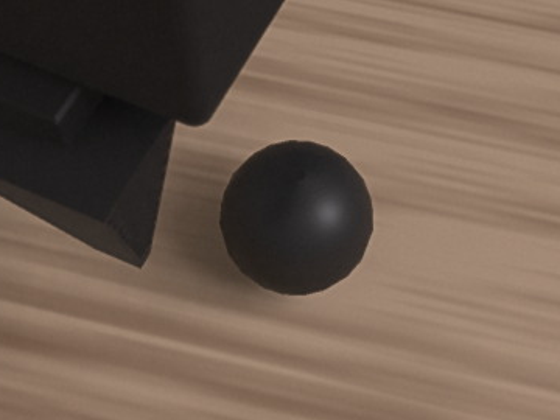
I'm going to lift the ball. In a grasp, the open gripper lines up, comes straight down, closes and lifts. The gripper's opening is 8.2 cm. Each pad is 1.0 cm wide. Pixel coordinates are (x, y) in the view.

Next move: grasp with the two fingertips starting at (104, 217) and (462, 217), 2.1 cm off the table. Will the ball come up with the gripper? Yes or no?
Yes
